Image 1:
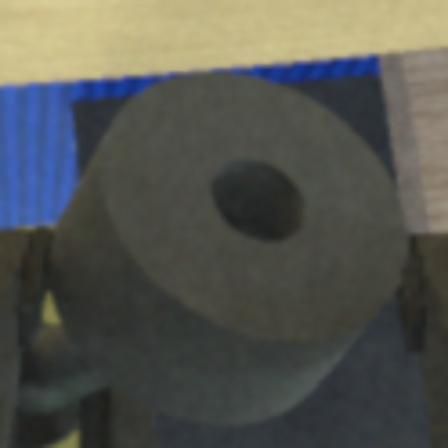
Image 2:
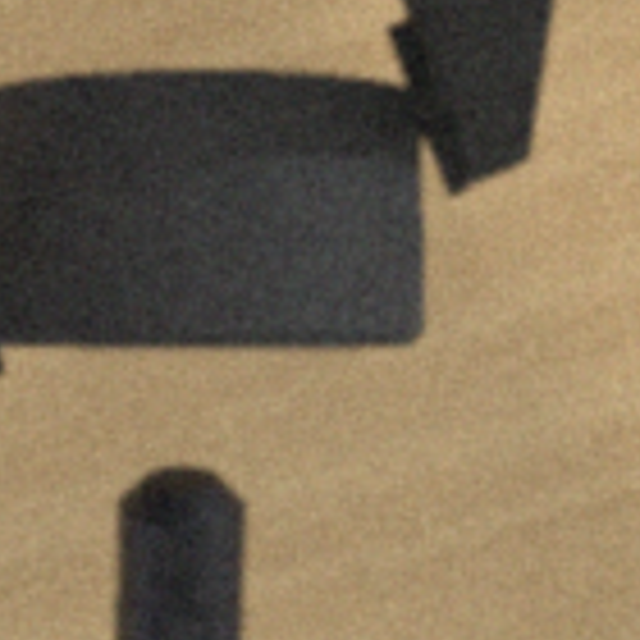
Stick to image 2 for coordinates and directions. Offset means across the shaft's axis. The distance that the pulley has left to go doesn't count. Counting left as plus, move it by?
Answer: 1 mm
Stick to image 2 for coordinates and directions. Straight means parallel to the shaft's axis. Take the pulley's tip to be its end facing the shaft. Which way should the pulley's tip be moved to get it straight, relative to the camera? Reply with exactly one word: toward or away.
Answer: away
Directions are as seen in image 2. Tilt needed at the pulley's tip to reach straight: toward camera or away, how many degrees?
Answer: Away, 19°
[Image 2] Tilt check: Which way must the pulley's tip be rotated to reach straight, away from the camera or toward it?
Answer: The tip must be rotated 19° away from the camera.
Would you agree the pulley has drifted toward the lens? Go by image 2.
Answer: No
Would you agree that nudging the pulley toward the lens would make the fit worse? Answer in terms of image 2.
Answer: No
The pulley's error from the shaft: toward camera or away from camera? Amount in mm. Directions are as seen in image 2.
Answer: Away from camera, 1 mm.
